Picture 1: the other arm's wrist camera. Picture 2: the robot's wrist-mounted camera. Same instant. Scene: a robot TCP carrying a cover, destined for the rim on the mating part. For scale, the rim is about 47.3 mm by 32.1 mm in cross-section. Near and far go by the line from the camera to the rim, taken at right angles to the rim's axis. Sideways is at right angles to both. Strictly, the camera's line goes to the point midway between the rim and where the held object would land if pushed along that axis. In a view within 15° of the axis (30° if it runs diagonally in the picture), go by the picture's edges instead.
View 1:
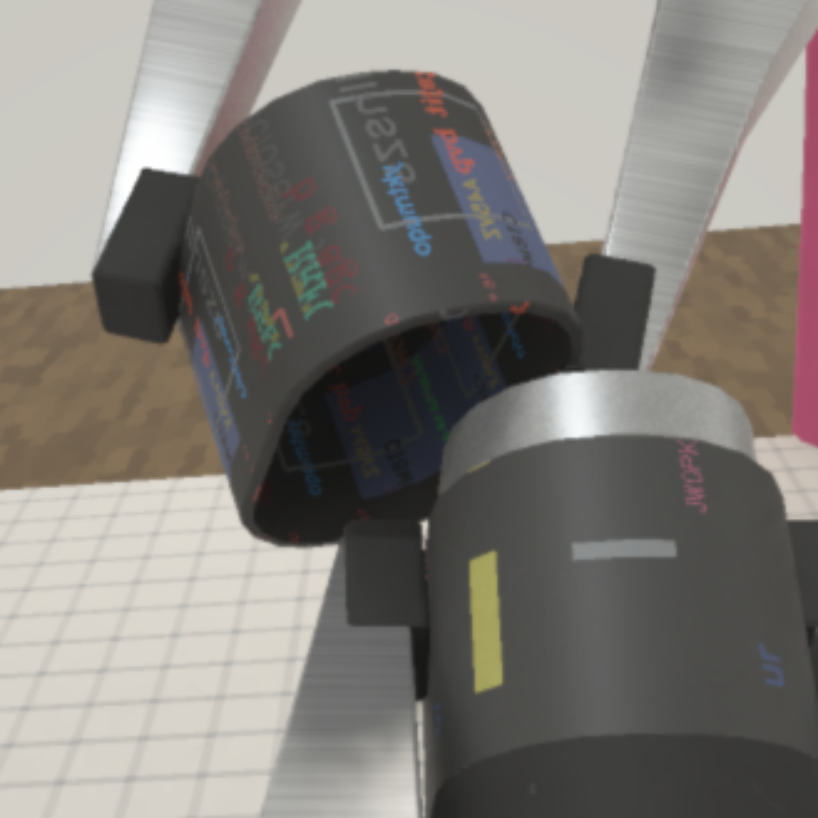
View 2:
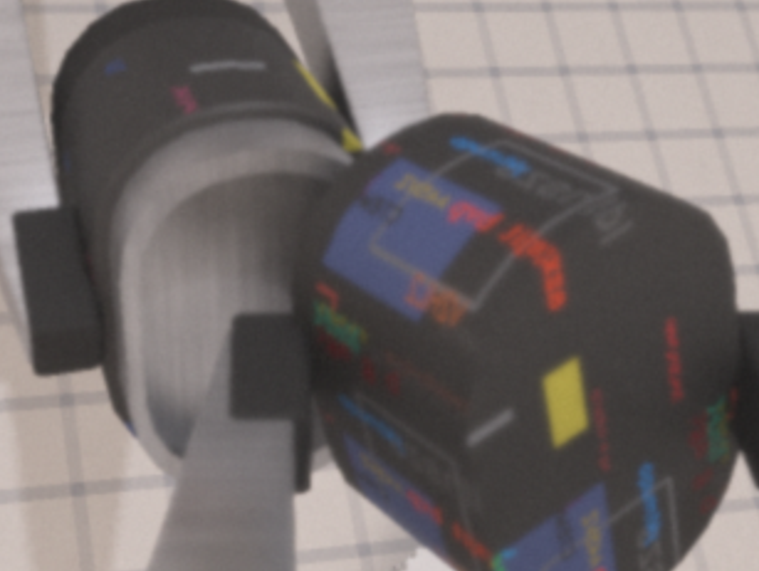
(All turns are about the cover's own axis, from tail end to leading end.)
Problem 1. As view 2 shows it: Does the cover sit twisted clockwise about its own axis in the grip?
no
